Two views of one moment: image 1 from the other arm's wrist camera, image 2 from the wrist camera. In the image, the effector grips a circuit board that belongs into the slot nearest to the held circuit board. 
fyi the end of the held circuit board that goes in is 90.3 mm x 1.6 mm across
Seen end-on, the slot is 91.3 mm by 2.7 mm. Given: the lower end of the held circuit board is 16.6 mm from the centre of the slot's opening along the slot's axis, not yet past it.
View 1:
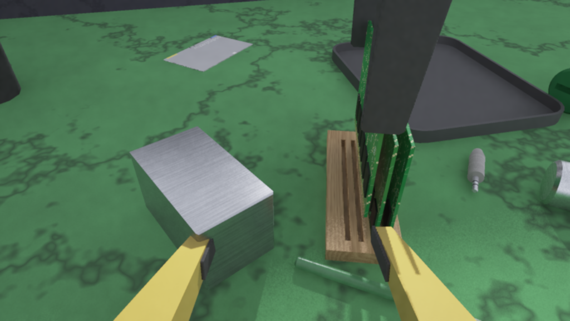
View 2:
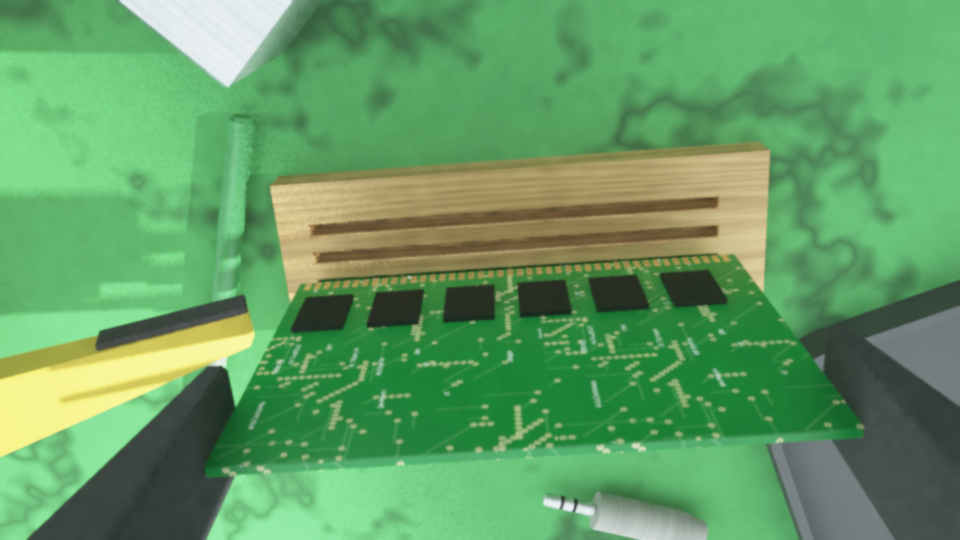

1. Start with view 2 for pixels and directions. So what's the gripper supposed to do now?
It's lined up and straight, so push it straight in.
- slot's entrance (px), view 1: x=356, y=182
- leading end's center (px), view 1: x=359, y=161
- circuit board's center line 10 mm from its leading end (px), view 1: x=362, y=147
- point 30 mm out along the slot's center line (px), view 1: x=363, y=142
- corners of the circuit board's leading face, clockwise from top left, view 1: x=354, y=122, x=356, y=122, x=366, y=214, x=363, y=214
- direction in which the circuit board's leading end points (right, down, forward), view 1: [0.00, 0.80, 0.61]
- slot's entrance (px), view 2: x=513, y=245
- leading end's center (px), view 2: x=515, y=272
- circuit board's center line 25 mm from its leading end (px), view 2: x=519, y=323
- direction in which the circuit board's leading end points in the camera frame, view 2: [0.01, -0.37, 0.93]
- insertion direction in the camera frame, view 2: [0.02, -0.37, 0.93]
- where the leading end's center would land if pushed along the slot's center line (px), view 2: x=513, y=244
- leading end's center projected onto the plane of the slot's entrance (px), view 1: x=356, y=182
